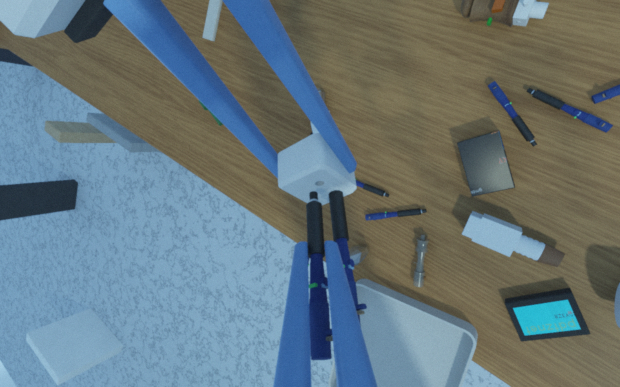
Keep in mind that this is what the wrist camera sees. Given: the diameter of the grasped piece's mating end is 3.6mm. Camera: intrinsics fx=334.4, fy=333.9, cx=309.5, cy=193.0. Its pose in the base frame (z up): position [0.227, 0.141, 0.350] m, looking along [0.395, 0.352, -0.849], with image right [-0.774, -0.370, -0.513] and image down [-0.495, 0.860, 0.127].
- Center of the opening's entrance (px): (319, 183)
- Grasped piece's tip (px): (313, 193)
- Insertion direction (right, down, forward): [-0.07, -0.87, 0.49]
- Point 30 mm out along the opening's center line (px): (325, 248)
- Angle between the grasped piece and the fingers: 24 deg
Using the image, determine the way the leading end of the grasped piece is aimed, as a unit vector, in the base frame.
[0.66, -0.52, -0.55]
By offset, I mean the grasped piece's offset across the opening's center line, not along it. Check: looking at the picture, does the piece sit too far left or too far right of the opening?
Too far left
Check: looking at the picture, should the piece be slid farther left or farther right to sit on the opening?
Farther right
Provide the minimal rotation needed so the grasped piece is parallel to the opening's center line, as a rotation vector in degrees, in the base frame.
[-3, -3, -1]
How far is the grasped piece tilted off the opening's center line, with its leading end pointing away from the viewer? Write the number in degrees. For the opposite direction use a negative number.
4
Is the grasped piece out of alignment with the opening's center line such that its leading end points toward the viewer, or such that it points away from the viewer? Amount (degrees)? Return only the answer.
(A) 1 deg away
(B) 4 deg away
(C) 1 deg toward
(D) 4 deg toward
B
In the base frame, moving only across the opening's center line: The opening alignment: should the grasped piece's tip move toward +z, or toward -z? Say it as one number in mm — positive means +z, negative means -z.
-0.4
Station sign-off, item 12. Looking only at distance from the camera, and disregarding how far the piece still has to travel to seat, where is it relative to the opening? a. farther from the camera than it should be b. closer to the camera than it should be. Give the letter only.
a
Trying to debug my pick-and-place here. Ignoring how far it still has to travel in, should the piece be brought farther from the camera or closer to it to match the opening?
Closer
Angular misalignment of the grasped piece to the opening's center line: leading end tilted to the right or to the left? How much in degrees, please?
2 deg right
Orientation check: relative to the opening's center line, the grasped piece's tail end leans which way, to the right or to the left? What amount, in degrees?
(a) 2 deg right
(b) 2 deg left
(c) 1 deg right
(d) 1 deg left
b
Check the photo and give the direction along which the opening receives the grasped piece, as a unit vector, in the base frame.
[0.67, -0.55, -0.49]
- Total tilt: 4 deg
